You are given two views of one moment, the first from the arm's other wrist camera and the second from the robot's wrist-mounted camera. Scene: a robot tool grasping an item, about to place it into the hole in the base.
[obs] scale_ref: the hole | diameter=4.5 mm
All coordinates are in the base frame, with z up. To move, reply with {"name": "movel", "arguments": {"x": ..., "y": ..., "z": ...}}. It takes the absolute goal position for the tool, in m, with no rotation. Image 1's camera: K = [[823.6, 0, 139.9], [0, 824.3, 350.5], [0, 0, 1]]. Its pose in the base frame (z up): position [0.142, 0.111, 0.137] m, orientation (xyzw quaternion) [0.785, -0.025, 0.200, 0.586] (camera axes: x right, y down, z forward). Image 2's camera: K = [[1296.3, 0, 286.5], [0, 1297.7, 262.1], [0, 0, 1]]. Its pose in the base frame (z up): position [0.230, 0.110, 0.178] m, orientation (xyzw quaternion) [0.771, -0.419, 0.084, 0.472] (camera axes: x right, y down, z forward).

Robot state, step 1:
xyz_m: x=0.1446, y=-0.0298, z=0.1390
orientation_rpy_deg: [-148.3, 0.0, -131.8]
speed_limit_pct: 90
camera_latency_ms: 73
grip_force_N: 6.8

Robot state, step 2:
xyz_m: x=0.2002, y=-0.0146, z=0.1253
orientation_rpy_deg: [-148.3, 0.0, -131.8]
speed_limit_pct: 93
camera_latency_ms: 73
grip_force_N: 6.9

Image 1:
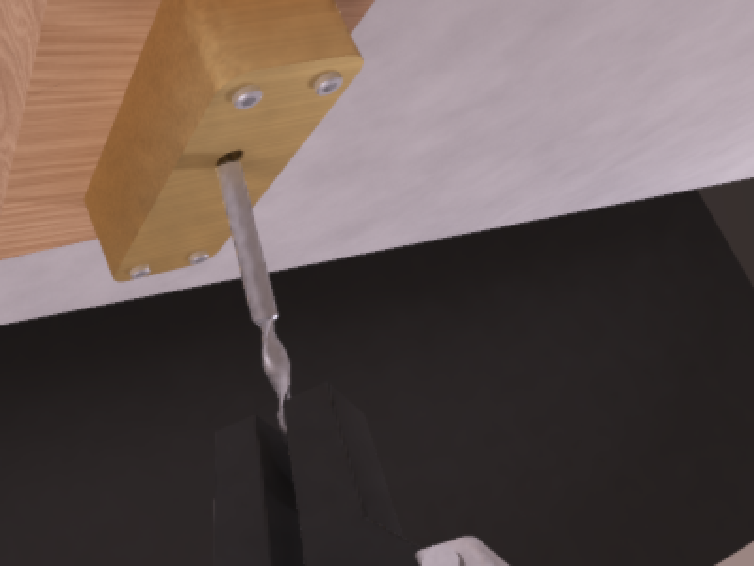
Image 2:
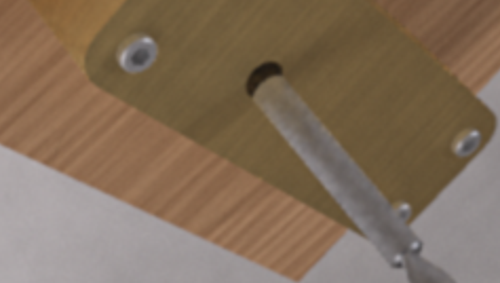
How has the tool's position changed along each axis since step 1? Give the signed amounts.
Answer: x=0.0556, y=0.0152, z=-0.0137
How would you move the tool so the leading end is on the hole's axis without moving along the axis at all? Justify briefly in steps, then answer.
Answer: Now at x=0.2002, y=-0.0146, z=0.1253
Move by x=0.0005, y=0.0005, z=0.0000
x: 0.2002 + 0.0005 = 0.2007
y: -0.0146 + 0.0005 = -0.0141
z: 0.1253 + 0.0000 = 0.1253
=> {"name": "movel", "arguments": {"x": 0.2007, "y": -0.0141, "z": 0.1253}}
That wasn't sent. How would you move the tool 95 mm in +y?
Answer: {"name": "movel", "arguments": {"x": 0.2002, "y": 0.0804, "z": 0.1253}}
